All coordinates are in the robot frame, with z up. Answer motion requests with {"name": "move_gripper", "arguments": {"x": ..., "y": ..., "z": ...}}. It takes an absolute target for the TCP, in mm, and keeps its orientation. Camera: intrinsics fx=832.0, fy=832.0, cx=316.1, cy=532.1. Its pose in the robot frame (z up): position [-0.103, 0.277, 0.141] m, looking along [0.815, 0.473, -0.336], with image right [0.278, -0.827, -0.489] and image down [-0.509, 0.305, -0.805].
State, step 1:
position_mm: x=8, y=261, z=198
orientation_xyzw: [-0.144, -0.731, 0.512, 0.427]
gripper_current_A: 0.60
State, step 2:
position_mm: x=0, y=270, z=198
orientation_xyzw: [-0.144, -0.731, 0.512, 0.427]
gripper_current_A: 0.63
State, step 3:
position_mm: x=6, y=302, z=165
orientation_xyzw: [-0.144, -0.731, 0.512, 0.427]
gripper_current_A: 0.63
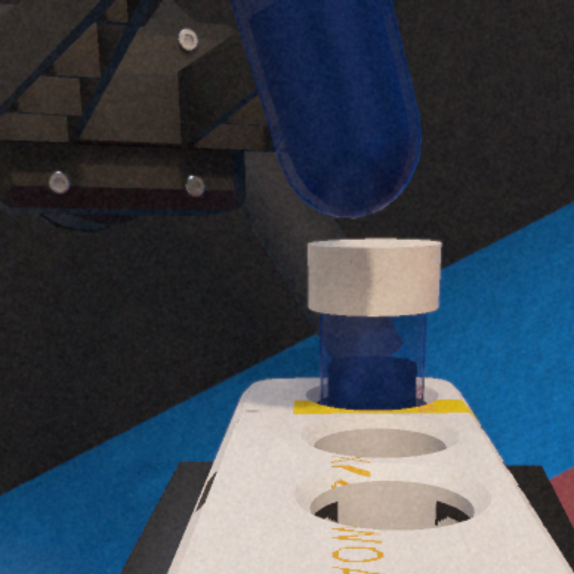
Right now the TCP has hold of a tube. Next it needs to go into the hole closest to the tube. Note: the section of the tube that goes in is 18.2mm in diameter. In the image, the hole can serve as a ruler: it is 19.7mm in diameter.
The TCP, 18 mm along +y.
{"name": "move_gripper", "arguments": {"x": 6, "y": 320, "z": 165}}
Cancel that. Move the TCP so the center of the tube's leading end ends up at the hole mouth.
{"name": "move_gripper", "arguments": {"x": 5, "y": 315, "z": 137}}
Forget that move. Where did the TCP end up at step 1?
x=8, y=261, z=198
